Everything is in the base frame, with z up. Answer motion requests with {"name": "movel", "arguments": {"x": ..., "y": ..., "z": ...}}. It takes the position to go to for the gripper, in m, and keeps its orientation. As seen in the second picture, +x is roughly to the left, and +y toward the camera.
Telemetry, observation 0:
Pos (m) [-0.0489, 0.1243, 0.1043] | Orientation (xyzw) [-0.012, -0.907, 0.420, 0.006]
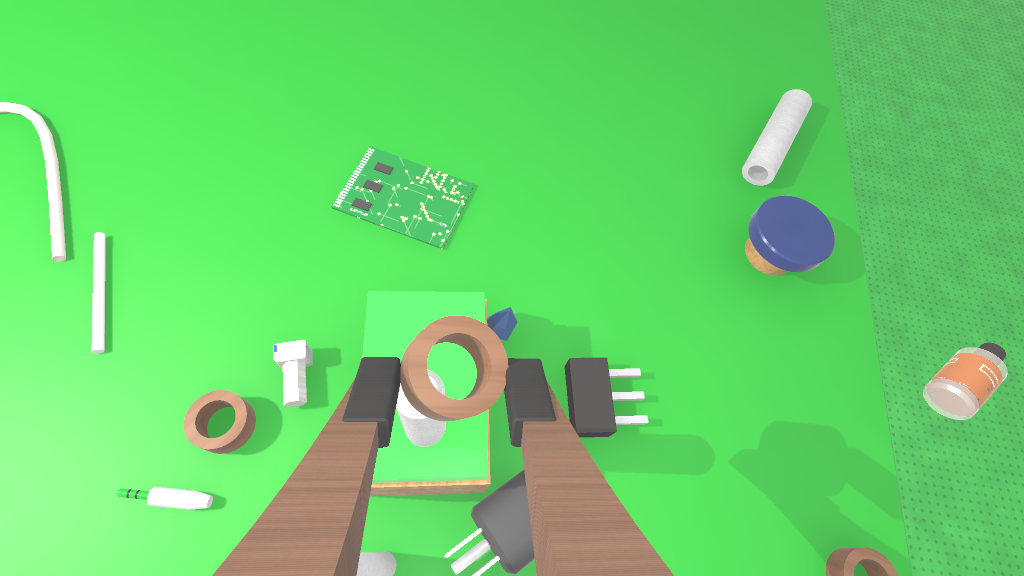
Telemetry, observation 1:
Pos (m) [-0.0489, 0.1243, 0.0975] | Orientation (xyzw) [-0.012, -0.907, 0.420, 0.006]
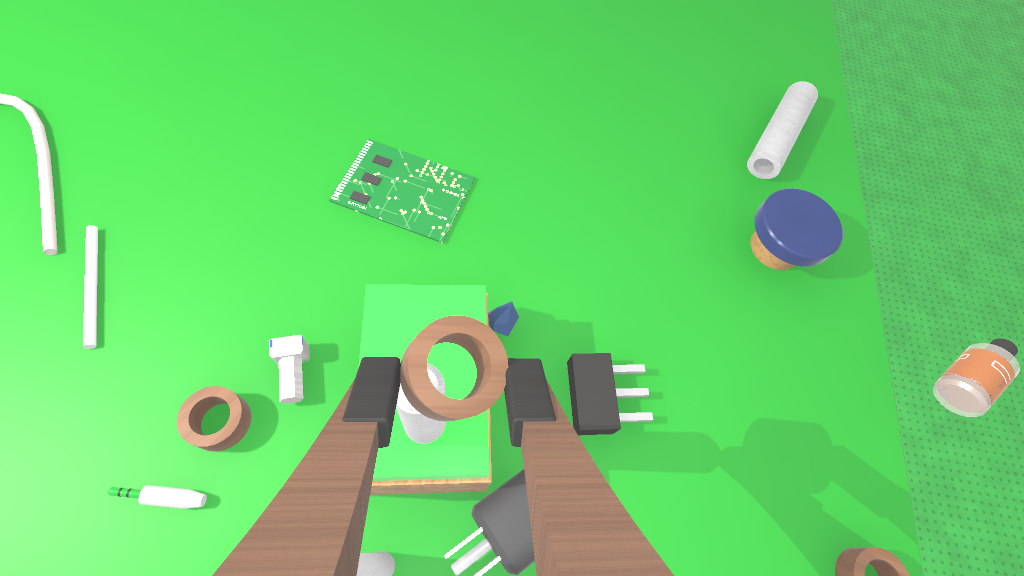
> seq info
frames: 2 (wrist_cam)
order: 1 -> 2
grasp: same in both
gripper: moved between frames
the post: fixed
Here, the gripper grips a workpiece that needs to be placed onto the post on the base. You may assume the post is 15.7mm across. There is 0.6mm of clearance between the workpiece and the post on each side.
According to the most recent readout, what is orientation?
[-0.012, -0.907, 0.420, 0.006]

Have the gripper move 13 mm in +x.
{"name": "movel", "arguments": {"x": -0.0359, "y": 0.1243, "z": 0.0975}}

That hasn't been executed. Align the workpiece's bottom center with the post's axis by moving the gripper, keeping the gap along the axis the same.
{"name": "movel", "arguments": {"x": -0.0403, "y": 0.1248, "z": 0.0975}}
